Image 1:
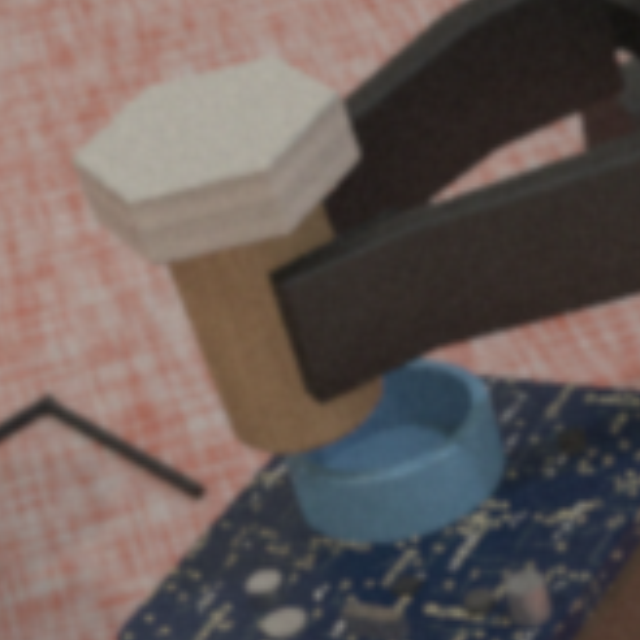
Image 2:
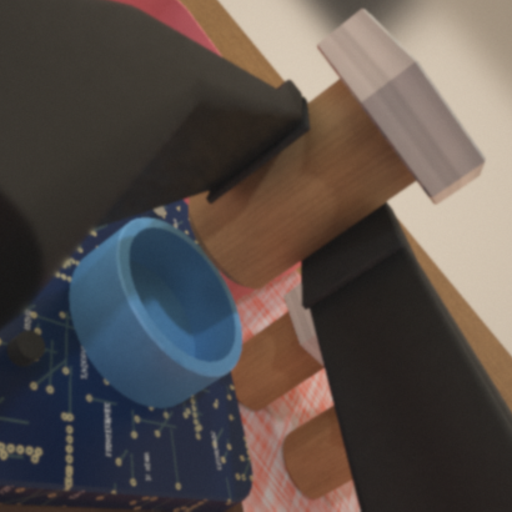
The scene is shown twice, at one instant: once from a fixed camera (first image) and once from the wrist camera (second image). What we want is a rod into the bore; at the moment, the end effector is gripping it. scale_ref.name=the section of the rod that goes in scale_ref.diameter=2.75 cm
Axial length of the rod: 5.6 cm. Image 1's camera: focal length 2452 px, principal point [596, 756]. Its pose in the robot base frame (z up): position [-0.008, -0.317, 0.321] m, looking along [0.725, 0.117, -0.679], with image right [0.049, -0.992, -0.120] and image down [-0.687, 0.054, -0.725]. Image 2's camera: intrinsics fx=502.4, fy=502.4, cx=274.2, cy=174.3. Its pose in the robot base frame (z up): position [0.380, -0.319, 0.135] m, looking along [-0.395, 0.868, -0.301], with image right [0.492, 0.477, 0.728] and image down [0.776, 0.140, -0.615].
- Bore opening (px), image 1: [384, 417]
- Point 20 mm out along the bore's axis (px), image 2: [258, 239]
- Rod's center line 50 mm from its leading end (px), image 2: [400, 113]
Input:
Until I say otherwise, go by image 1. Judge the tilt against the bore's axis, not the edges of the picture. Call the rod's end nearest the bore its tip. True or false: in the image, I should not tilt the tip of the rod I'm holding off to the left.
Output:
False
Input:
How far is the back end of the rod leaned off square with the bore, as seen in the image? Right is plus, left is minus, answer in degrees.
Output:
-2°
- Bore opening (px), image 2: [186, 290]
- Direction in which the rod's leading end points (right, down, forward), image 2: [-0.78, 0.58, 0.21]
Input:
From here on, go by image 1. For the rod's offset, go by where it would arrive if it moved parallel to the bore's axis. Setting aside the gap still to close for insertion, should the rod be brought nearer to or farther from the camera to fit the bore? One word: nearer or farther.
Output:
farther
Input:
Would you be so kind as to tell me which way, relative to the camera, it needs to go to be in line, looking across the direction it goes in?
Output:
Away from the camera
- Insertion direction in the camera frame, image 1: [0.20, 0.74, 0.64]
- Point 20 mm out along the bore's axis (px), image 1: [354, 321]
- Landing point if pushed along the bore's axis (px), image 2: [198, 260]
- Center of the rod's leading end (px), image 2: [222, 242]
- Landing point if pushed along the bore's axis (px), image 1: [322, 450]
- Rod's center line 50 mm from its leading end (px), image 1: [216, 160]
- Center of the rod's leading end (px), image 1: [310, 413]
